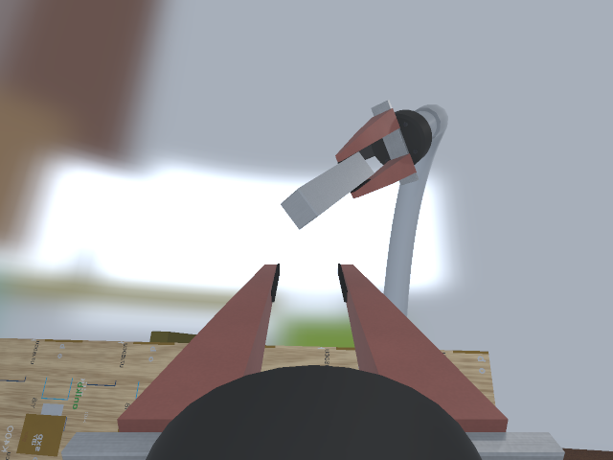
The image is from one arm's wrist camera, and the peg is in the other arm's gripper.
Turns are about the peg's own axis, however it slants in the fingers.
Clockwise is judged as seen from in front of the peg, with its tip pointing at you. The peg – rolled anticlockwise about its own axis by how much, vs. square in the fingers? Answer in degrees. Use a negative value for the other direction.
16

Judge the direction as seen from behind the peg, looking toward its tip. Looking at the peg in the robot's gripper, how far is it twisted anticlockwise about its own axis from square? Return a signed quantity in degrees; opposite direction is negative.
-16
